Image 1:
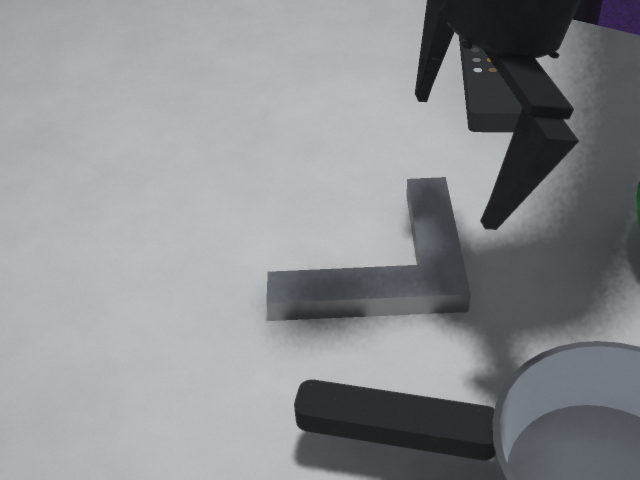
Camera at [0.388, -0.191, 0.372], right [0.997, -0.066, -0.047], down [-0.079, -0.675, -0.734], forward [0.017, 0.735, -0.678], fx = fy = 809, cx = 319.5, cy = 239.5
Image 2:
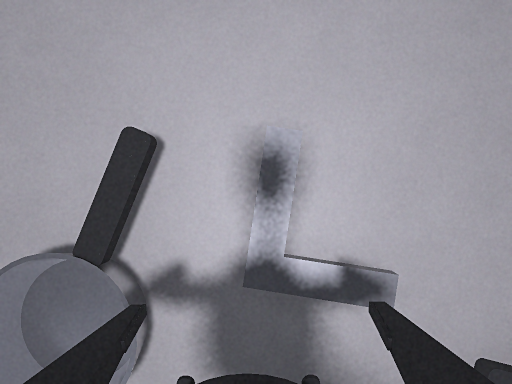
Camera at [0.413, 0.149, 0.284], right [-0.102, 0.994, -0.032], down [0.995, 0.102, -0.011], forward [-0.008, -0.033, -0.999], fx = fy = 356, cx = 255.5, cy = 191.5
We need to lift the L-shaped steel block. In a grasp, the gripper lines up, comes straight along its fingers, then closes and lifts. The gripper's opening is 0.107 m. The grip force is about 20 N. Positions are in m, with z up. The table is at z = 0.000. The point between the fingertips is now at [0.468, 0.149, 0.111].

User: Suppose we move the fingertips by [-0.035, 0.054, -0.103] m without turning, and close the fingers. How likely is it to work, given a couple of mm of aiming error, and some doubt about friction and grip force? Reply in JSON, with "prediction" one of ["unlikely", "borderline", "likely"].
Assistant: {"prediction": "unlikely"}
